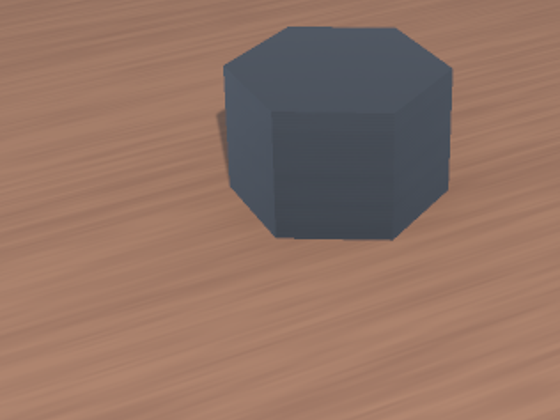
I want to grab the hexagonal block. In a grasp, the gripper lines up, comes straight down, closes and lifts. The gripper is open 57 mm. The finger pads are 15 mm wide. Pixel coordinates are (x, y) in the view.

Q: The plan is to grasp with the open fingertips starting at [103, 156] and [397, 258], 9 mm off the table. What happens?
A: A finger catches its edge, and pushes it aside.
